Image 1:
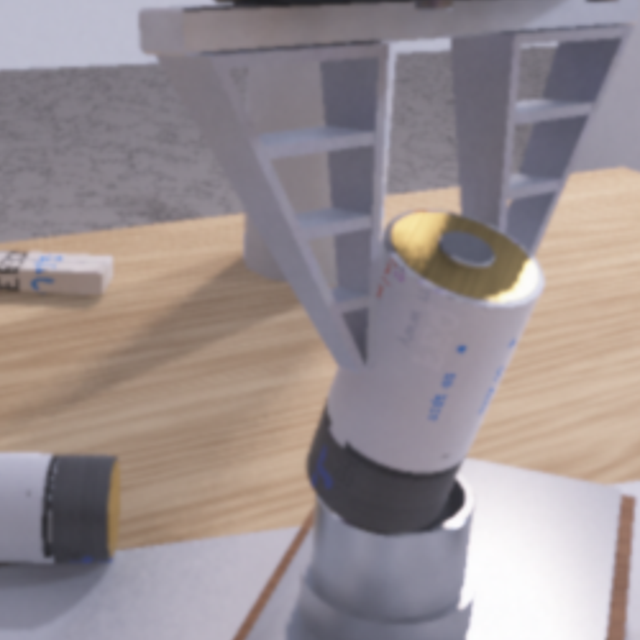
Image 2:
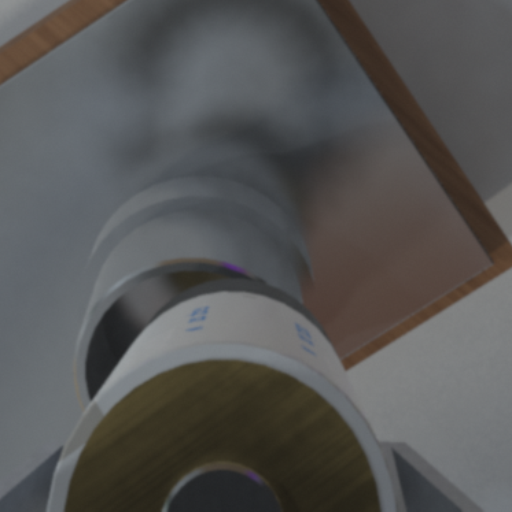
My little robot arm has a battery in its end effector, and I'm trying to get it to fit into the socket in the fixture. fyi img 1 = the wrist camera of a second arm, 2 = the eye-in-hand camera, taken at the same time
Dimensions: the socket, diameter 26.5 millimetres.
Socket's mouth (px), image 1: (395, 490)
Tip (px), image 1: (375, 479)
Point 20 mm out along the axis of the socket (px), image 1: (403, 392)
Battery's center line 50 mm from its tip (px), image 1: (464, 254)
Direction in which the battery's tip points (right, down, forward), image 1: [-0.24, 0.80, 0.55]
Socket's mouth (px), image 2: (192, 372)
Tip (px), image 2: (233, 389)
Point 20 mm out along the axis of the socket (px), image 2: (183, 468)
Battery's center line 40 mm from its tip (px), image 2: (225, 486)
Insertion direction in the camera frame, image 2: [-0.01, -0.14, 0.99]
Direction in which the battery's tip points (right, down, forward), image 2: [0.00, 0.18, 0.98]
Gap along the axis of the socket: 4.0 mm
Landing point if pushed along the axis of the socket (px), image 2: (233, 372)
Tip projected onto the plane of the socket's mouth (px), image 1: (373, 498)
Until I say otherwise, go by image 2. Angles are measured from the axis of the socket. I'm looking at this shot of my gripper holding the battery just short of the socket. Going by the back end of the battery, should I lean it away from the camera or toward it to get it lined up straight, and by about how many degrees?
Away from the camera, 18°
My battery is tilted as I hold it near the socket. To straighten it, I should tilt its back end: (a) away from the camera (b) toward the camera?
a
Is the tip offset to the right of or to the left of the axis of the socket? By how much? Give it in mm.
Right, 5.2 mm
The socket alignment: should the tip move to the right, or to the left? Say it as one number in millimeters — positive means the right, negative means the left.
-5.2
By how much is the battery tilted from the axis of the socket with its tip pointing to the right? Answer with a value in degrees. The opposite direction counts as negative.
1
